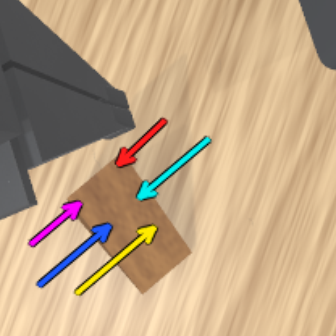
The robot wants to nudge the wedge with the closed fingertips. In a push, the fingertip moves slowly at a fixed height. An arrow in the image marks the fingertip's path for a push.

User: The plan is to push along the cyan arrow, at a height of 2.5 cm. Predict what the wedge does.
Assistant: It slides along with almost no turn.
